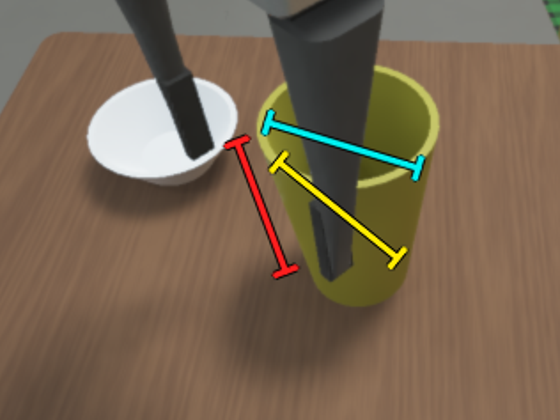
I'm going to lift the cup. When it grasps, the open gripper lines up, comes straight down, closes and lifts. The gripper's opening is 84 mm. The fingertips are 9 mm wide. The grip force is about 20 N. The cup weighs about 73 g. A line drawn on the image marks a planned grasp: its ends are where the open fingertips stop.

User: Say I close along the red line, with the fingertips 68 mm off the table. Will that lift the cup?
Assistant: No.
